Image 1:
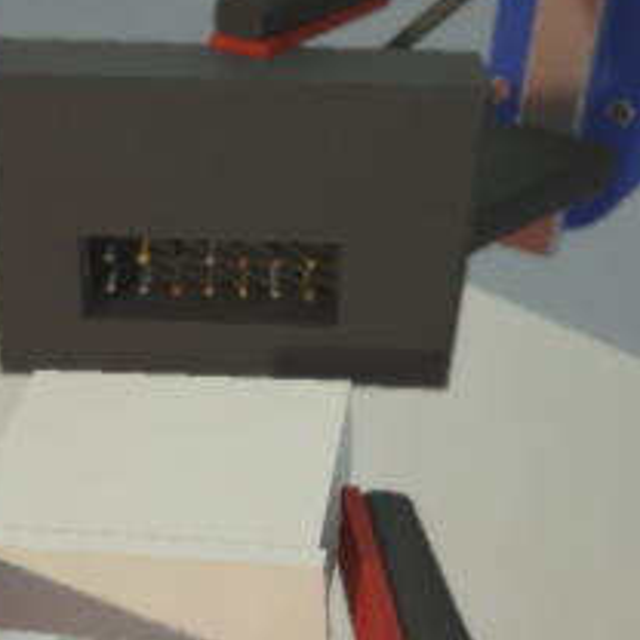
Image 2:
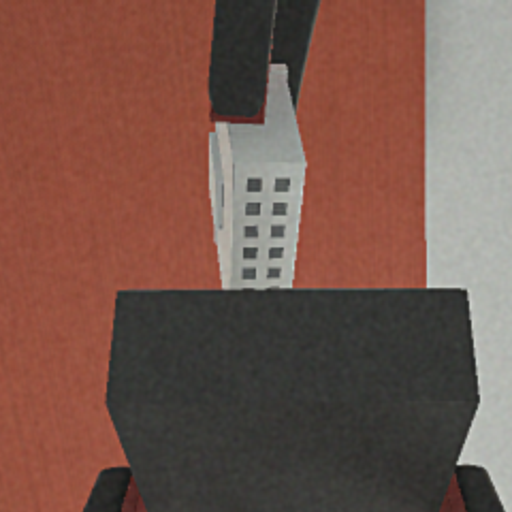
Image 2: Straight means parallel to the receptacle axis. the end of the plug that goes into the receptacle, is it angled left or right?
right

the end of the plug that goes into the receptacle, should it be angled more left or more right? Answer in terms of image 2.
left

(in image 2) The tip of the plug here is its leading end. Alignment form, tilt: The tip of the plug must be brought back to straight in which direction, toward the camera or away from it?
The tip must be brought back 9° away from the camera.

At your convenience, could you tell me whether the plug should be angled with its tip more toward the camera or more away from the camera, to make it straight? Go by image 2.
Away
